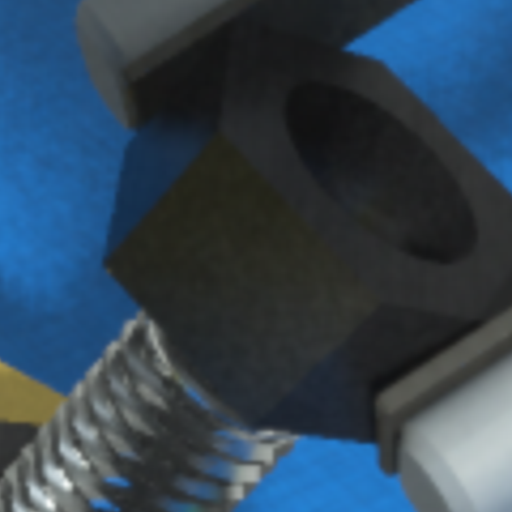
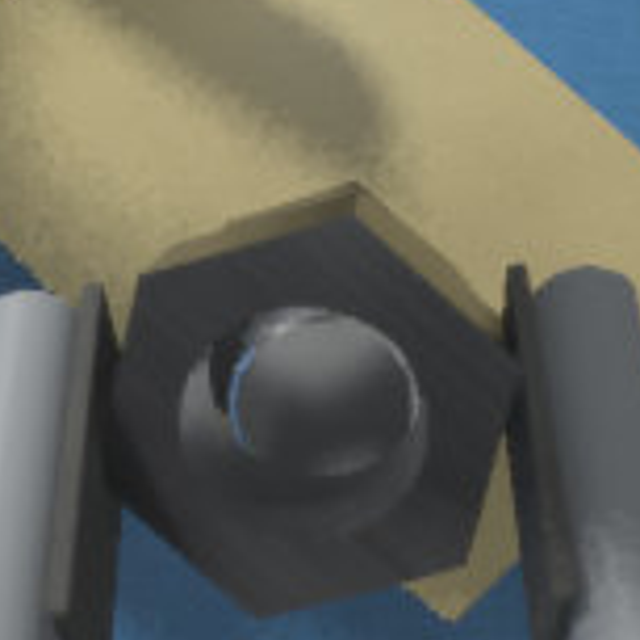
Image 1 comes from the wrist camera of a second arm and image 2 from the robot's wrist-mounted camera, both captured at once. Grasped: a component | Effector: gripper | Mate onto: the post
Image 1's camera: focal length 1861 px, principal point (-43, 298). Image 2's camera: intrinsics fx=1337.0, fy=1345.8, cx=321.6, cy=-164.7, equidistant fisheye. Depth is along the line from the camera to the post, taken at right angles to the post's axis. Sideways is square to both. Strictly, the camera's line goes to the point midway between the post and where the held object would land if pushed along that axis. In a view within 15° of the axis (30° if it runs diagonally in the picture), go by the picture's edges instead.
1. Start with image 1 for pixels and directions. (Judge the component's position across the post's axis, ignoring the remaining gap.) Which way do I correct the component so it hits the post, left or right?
right
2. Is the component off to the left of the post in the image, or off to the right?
It's off to the left.
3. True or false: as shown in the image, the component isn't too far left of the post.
False
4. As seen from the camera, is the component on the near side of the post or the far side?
near
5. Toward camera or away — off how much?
5.5 mm toward the camera.
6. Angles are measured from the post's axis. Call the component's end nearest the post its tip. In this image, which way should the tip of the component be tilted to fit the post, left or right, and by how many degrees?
Right, 2 degrees
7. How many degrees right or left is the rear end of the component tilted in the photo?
2° right.
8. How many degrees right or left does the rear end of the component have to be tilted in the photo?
2° left.
